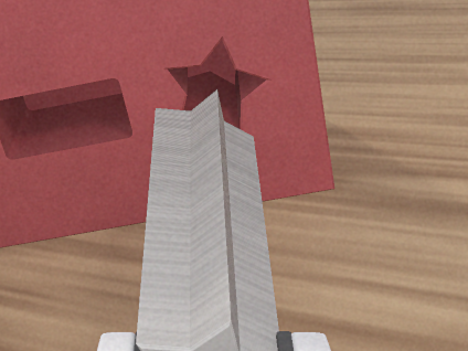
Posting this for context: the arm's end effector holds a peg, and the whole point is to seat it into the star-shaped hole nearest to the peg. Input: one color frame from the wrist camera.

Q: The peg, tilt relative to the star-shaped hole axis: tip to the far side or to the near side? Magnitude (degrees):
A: 2° to the near side
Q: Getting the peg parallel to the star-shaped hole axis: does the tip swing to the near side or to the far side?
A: Far side
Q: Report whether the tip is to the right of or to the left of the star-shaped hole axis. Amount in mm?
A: 4.1 mm left
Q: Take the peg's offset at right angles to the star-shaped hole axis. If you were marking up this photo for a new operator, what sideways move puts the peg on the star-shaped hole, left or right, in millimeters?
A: Right, 4.1 mm
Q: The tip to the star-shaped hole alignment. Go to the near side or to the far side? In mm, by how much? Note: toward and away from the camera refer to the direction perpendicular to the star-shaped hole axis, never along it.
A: 3.8 mm to the far side
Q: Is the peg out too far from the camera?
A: No
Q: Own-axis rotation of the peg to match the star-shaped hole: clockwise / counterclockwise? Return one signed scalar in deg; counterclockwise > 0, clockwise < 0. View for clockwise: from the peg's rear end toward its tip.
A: 12
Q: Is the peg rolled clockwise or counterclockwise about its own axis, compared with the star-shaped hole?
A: Clockwise
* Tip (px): [199, 135]
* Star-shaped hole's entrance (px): [215, 90]
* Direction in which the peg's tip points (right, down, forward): [0.00, -0.54, 0.84]
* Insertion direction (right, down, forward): [0.00, -0.51, 0.86]
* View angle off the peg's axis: 28°
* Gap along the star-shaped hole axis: 34.9 mm
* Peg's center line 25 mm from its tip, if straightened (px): [200, 190]
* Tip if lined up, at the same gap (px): [218, 150]
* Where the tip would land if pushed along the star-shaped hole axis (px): [199, 77]
